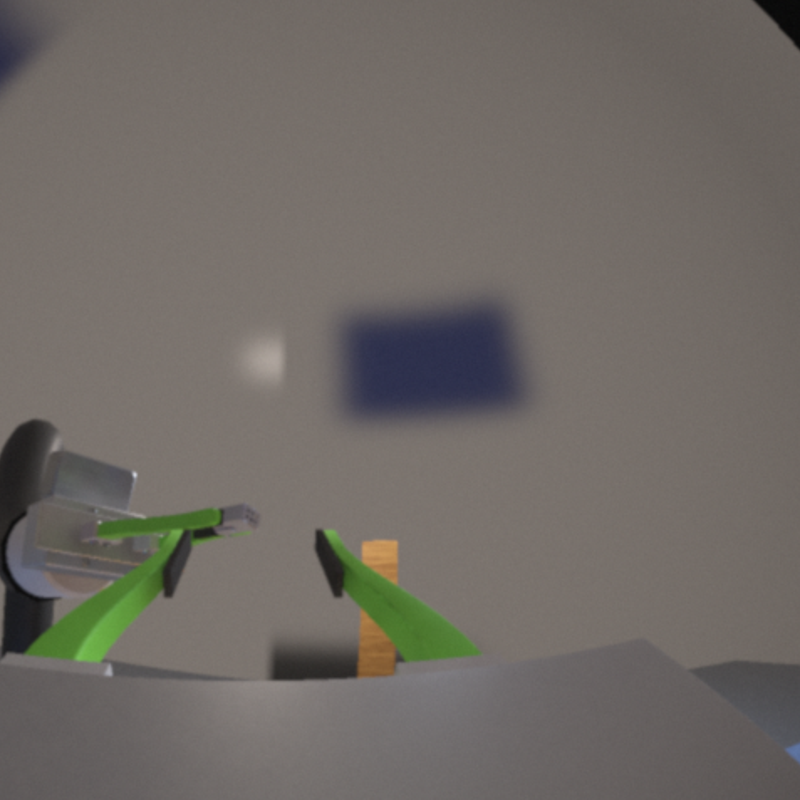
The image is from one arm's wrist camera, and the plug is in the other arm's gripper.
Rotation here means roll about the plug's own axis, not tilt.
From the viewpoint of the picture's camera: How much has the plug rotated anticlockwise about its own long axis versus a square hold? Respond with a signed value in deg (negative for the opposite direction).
-17

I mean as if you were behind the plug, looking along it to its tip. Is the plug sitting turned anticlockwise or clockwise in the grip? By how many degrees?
17 deg anticlockwise

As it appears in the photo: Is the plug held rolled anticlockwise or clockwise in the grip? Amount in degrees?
17 deg clockwise
